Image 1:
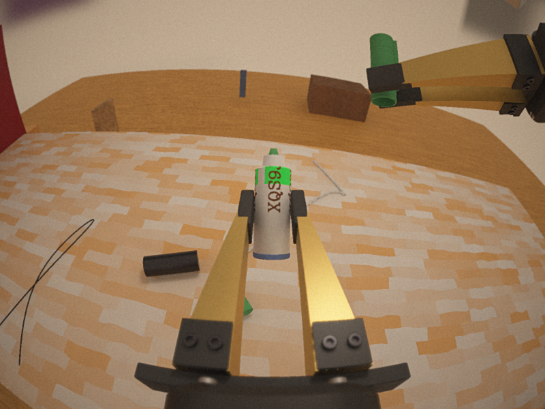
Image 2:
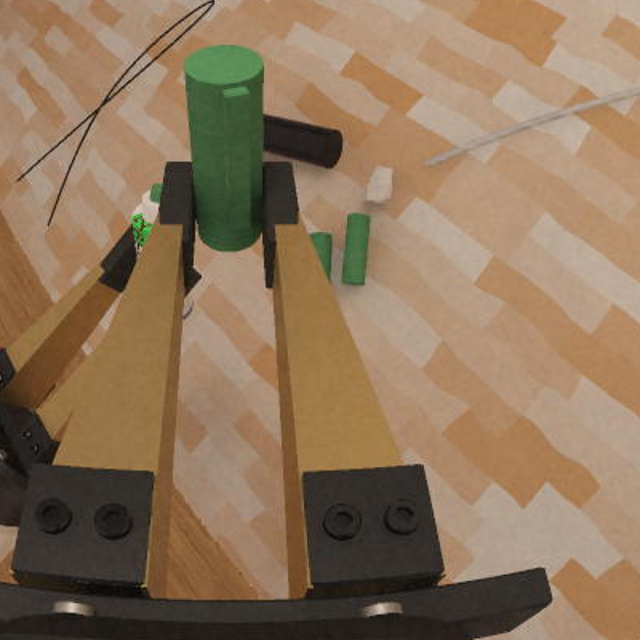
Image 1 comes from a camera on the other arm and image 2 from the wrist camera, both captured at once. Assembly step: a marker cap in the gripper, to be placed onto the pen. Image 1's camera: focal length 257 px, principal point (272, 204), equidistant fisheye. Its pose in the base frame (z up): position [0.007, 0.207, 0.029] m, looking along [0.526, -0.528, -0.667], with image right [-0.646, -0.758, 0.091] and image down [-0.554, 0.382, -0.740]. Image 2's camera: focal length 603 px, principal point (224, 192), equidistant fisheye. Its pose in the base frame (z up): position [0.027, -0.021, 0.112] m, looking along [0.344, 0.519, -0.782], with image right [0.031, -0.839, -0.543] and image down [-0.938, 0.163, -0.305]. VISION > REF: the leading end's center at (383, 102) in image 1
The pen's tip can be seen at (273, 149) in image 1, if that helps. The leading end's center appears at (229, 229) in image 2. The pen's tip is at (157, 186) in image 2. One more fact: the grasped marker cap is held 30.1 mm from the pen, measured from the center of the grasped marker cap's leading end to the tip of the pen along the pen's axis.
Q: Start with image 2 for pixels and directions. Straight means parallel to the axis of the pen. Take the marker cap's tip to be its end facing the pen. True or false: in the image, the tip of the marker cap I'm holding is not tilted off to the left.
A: True

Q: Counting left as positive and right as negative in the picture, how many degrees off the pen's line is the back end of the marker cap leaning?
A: 2°

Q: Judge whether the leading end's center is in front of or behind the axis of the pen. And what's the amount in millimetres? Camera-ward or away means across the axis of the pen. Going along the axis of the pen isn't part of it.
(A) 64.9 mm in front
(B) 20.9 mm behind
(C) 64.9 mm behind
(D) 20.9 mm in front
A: A

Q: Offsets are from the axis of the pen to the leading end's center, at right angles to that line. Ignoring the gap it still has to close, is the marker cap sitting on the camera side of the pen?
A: Yes

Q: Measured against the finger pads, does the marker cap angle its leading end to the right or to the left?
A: Right

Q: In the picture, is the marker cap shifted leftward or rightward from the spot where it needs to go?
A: It's shifted rightward.

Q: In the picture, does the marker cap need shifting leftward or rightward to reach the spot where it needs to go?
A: It needs shifting leftward.

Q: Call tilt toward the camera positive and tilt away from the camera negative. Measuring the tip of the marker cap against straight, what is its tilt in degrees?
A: -7°
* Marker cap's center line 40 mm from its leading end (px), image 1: (382, 49)
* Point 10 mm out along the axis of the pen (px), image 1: (274, 133)
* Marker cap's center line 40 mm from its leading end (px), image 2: (225, 95)
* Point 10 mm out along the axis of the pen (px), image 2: (155, 163)
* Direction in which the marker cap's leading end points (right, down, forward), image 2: [0.03, 0.75, 0.67]
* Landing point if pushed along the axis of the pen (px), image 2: (229, 311)
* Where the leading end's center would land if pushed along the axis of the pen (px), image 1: (388, 148)

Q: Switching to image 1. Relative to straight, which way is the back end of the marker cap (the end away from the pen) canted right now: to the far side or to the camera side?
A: Camera side

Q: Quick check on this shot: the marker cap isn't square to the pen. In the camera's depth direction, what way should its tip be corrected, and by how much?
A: Toward the camera, 4°
